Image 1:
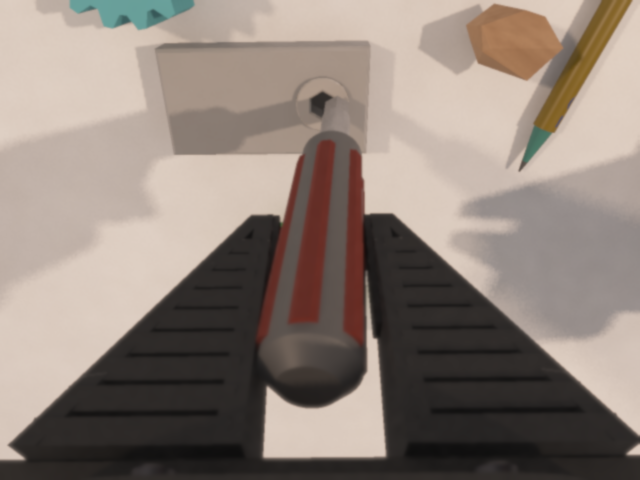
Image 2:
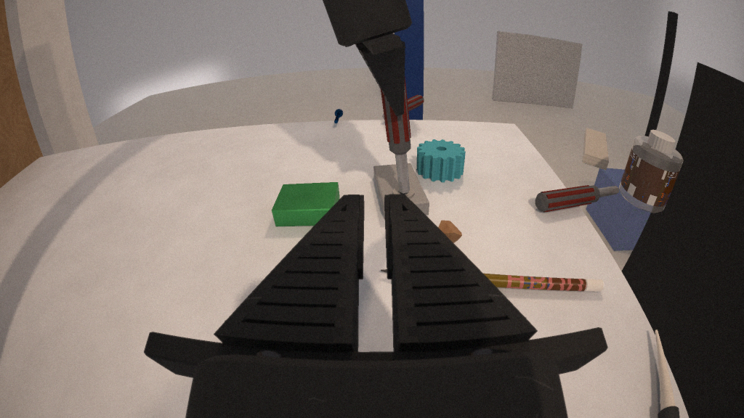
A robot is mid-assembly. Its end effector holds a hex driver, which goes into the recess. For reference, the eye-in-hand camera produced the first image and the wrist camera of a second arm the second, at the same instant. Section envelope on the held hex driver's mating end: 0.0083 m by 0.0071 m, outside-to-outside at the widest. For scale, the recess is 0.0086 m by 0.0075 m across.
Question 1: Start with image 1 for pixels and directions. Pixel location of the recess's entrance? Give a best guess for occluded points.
(322, 105)
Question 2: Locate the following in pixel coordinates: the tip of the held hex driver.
(337, 108)
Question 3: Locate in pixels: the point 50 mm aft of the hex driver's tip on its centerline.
(328, 189)
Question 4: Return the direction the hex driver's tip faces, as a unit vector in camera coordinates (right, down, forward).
[0.07, -0.59, 0.80]
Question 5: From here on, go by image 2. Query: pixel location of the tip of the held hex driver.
(404, 191)
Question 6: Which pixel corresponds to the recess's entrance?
(403, 191)
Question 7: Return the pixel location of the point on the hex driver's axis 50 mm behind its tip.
(397, 128)
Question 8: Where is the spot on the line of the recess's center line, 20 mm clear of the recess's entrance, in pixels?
(403, 168)
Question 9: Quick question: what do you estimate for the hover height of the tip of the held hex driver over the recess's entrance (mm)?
2.6 mm
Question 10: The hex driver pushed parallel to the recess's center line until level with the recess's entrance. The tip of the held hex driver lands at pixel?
(404, 194)
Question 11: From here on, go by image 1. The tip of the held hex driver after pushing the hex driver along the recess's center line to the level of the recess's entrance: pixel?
(337, 105)
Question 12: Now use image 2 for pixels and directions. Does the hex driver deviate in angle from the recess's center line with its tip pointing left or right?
Right
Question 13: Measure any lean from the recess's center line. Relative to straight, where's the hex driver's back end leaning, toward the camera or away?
It's leaning away from the camera.
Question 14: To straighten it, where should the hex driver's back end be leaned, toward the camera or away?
It should be leaned toward the camera.
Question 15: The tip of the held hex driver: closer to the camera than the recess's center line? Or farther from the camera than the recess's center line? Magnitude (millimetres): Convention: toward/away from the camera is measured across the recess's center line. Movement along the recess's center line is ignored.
Closer, 4.5 mm
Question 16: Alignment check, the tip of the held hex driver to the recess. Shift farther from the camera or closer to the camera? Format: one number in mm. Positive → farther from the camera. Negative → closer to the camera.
+4.5
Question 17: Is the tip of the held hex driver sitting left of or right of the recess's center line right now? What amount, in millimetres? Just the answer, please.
Right, 0.8 mm
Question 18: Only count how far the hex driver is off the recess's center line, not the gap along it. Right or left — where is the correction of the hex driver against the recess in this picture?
Left
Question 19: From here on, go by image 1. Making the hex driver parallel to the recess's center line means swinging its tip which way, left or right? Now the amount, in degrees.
Left, 4°
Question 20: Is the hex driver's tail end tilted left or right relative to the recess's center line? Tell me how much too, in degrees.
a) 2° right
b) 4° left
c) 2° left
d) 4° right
b
